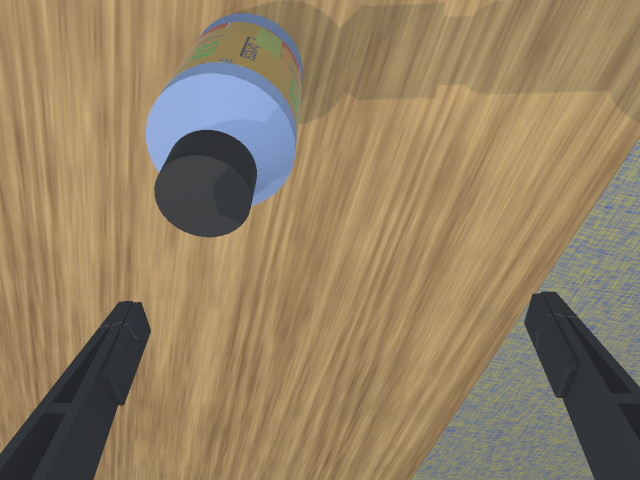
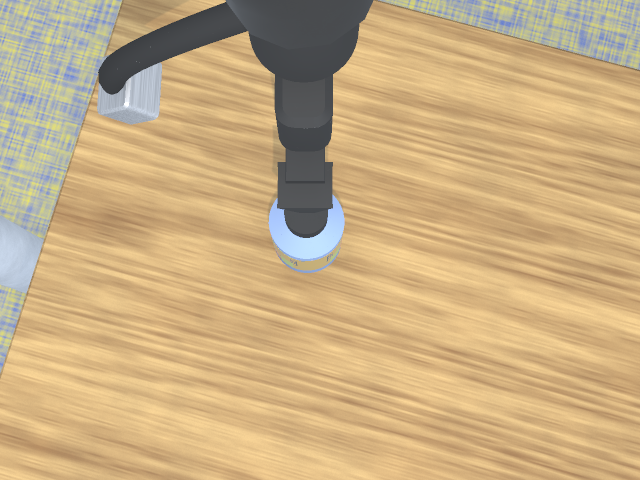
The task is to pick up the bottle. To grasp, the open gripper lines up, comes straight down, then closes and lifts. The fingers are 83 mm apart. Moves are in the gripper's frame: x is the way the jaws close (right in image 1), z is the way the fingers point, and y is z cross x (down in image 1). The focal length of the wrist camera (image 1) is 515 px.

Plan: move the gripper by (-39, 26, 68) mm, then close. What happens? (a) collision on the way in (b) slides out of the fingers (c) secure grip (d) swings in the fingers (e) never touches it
e
